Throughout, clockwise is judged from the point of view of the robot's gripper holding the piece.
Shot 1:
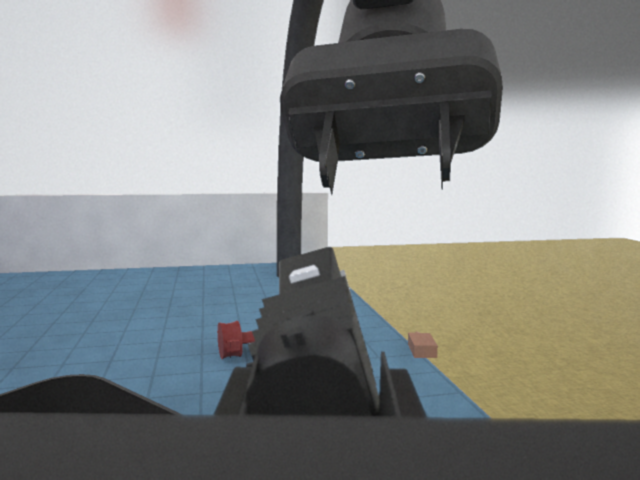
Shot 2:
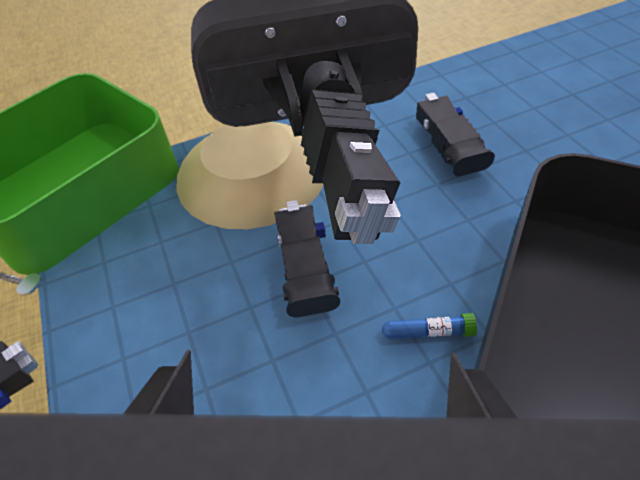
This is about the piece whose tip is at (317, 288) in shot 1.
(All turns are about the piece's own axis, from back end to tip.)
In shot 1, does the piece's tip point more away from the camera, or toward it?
Away
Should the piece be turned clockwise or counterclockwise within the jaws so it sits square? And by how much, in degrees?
Clockwise, 17 degrees
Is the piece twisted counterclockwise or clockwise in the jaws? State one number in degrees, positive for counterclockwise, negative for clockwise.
17
